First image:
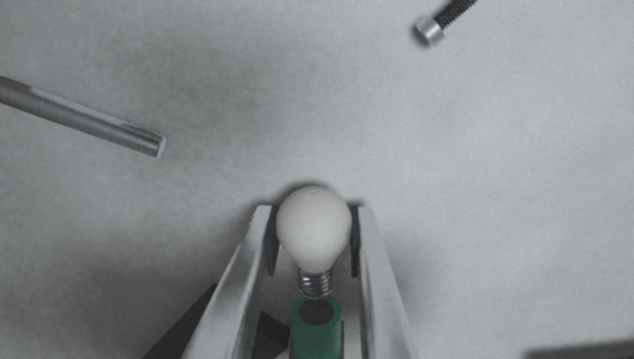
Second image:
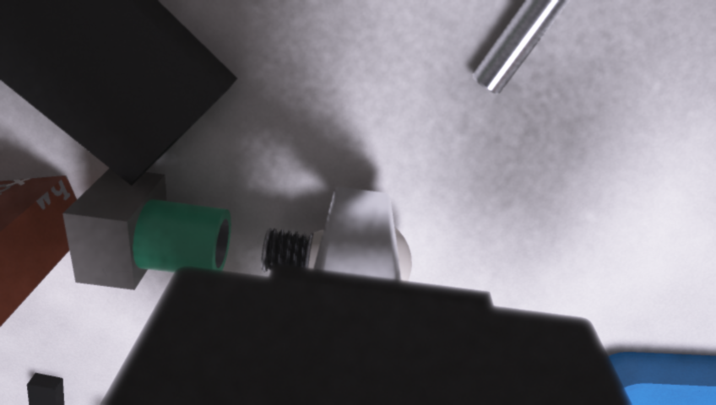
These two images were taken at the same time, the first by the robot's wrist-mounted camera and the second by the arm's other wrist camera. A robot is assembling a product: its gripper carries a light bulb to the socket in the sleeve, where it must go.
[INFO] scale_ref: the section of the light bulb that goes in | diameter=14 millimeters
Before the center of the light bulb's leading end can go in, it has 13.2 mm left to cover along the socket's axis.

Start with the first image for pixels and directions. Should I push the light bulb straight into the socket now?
Yes. It's lined up and straight, so push it straight in.
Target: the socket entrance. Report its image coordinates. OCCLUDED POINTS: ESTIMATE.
[316, 311]
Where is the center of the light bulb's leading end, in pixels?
[315, 287]
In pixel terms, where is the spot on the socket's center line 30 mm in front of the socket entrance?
[315, 254]
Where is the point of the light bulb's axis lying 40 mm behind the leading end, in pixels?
[313, 203]
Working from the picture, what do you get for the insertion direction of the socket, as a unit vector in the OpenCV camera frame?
[0.01, 0.87, 0.50]
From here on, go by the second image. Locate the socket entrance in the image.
[222, 243]
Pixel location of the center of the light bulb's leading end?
[265, 249]
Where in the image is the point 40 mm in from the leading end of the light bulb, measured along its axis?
[395, 265]
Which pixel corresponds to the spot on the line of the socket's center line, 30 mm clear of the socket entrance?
[320, 256]
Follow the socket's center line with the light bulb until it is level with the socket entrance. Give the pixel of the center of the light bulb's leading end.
[222, 243]
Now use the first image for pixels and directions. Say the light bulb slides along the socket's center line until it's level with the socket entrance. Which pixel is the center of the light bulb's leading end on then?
[316, 311]
